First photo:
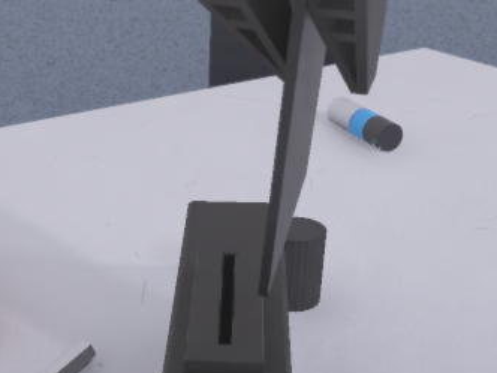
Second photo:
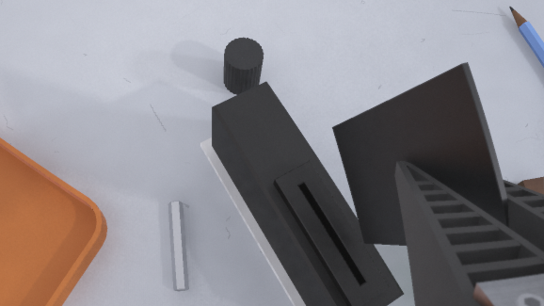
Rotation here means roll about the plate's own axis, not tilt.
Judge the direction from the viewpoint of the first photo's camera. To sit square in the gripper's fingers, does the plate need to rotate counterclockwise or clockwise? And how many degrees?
16° clockwise
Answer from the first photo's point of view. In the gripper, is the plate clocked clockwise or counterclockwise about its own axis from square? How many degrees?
16° counterclockwise
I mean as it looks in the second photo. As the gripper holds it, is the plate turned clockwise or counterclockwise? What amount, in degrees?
16° counterclockwise
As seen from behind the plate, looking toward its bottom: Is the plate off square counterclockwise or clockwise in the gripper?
counterclockwise
